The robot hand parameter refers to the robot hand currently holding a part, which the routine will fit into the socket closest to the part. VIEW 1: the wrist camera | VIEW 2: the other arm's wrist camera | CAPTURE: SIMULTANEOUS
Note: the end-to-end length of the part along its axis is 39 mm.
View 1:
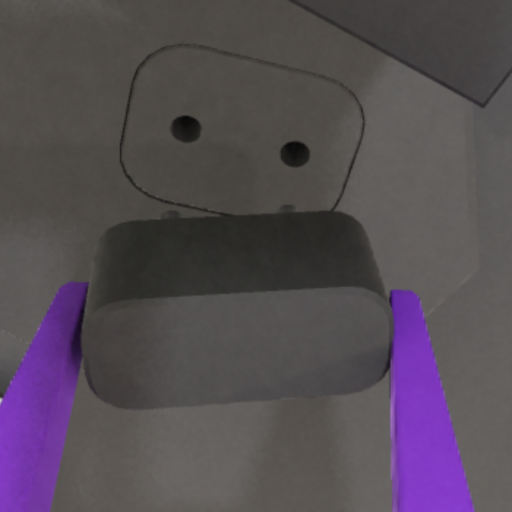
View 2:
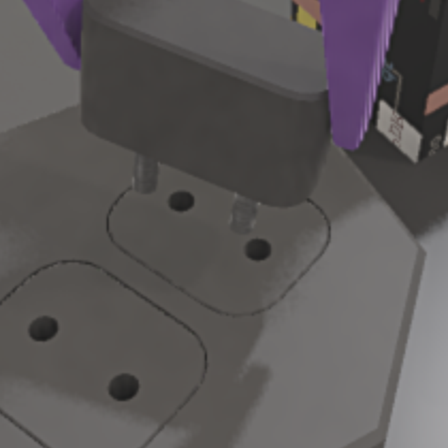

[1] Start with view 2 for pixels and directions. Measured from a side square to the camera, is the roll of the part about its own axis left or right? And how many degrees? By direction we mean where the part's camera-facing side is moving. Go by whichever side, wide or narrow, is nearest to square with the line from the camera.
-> Left, 19°
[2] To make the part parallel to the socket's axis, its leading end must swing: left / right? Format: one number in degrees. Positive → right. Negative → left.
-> +9
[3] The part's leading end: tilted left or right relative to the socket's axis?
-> Left
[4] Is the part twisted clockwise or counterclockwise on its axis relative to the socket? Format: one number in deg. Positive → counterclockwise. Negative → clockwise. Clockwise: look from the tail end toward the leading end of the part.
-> +15
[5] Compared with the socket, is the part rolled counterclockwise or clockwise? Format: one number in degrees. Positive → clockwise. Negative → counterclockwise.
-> -15
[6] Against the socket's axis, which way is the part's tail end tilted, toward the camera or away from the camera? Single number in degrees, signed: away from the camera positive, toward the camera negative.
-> +5
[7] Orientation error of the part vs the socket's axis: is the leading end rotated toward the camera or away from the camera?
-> Toward
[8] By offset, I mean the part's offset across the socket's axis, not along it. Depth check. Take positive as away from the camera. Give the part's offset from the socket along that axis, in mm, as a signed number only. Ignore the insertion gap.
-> -5.4
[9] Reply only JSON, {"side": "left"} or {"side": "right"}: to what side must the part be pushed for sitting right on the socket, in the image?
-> {"side": "right"}
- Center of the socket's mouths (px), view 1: (241, 141)
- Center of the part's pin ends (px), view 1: (229, 217)
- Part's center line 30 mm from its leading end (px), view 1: (238, 314)
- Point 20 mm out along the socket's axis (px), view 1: (234, 209)
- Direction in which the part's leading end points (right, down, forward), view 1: [-0.13, -0.49, 0.86]
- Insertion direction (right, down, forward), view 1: [-0.02, -0.62, 0.79]
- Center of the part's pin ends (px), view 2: (192, 207)
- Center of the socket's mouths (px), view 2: (219, 225)
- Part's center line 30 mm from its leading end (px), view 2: (212, 75)
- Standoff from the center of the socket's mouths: 12.6 mm
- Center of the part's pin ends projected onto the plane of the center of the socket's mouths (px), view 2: (196, 249)
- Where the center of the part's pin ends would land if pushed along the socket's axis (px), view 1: (233, 175)
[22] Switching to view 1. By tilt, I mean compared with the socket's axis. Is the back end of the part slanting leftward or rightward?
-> It slants rightward.
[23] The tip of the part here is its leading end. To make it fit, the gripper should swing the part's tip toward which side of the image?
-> Right
